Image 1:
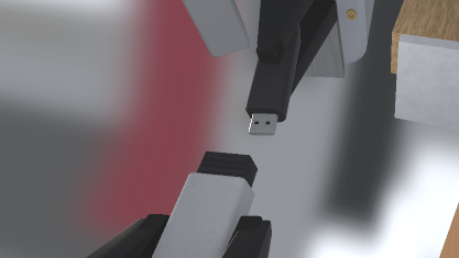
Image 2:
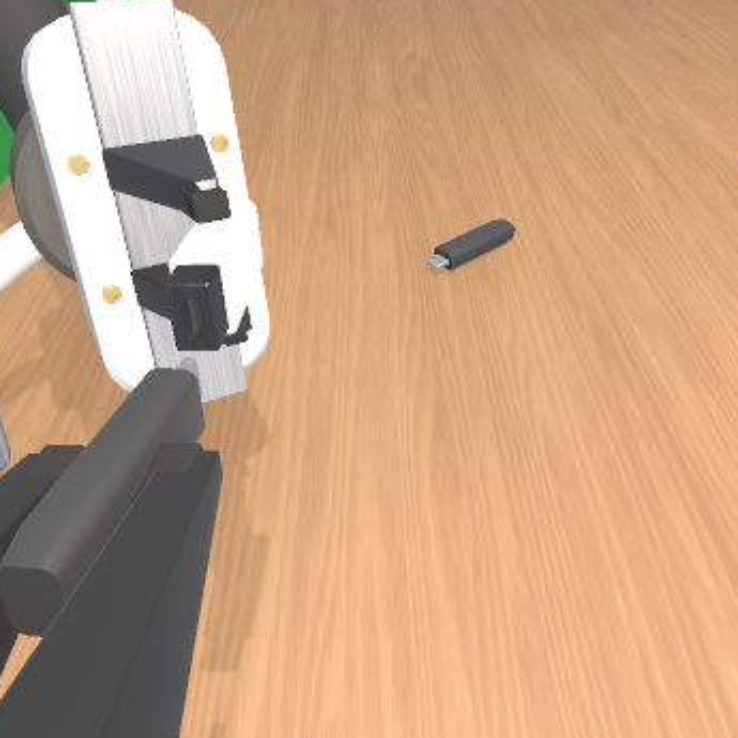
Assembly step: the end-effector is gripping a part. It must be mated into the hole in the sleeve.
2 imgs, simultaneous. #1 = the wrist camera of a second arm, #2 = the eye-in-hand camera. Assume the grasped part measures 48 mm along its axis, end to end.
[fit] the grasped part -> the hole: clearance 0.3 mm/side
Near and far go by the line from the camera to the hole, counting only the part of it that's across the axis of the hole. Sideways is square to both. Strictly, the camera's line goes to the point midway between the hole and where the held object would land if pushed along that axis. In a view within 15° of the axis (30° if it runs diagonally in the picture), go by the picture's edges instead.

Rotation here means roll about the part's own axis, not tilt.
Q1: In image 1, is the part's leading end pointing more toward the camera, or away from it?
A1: toward
